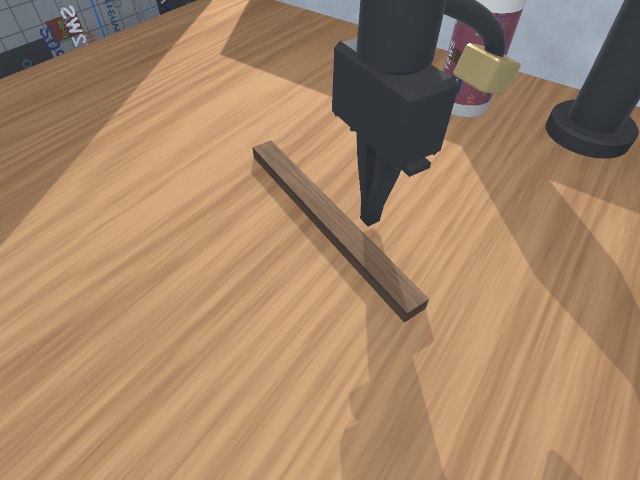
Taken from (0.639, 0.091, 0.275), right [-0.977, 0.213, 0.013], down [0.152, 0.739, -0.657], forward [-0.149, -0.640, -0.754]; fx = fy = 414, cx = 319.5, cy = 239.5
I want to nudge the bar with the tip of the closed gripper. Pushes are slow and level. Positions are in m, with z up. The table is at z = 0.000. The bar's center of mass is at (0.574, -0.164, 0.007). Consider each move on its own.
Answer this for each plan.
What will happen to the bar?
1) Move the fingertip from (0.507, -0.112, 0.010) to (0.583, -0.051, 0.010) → It slides, and turns clockwise by about 25° (seen from above).
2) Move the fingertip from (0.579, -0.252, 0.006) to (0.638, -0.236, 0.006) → It slides, and turns counterclockwise by about 20° (seen from above).
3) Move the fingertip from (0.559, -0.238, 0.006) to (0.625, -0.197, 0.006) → It slides, and turns counterclockwise by about 25° (seen from above).
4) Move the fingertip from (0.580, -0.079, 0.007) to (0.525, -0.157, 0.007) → It slides, and turns counterclockwise by about 30° (seen from above).
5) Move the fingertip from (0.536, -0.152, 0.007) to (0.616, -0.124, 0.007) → It slides, and turns clockwise by about 35° (seen from above).
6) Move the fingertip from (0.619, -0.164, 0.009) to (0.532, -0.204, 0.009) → It slides, and turns clockwise by about 30° (seen from above).
